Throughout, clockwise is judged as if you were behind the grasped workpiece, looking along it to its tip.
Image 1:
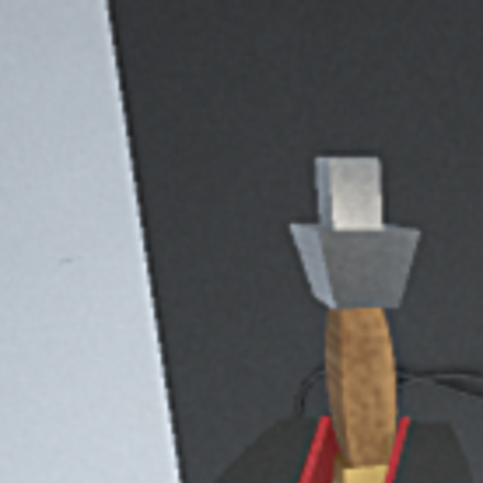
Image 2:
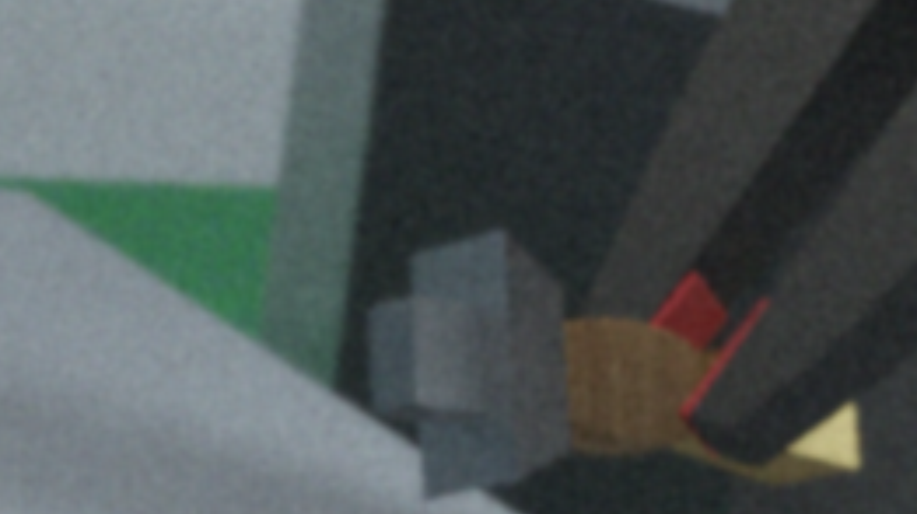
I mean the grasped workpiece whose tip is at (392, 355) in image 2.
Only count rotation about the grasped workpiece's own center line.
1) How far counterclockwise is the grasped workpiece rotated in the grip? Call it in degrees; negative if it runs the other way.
-27

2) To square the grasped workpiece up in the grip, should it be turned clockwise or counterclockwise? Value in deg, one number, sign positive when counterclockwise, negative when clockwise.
27
